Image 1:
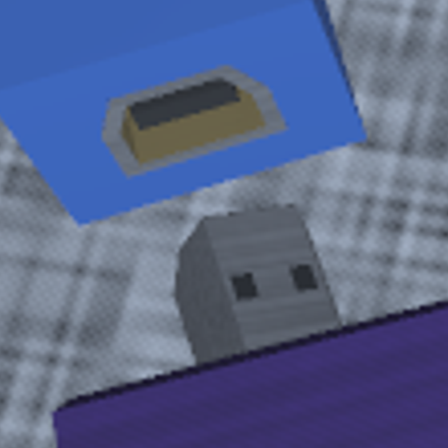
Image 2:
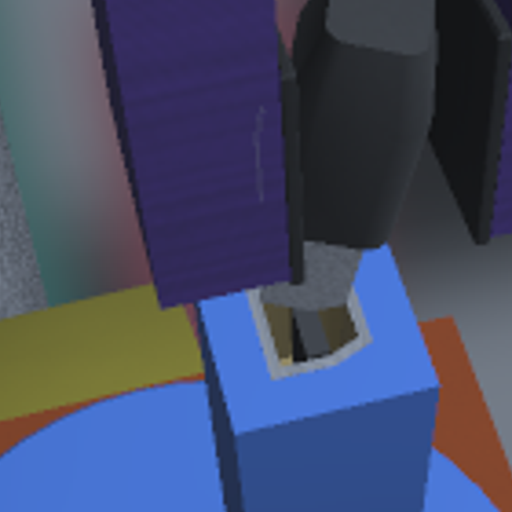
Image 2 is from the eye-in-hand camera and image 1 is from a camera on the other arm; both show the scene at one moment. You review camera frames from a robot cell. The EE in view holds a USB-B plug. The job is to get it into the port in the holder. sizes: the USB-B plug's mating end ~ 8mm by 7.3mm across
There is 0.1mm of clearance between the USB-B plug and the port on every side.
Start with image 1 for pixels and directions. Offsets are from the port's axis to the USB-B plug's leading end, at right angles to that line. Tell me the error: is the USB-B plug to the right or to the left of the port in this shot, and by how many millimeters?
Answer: To the right, 1.1 millimeters
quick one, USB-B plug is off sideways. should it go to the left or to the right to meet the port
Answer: to the left
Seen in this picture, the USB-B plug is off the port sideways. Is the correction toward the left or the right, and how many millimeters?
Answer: Toward the left, 1.1 mm
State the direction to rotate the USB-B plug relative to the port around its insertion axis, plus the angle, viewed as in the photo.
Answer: counterclockwise, 21°
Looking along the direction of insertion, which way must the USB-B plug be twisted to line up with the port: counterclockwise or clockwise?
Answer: counterclockwise
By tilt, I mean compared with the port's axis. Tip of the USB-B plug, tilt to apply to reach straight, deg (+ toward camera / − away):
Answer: 9°
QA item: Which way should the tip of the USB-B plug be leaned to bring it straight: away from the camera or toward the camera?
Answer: The tip should be leaned 9° toward the camera.
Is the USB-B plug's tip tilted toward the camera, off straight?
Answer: No.
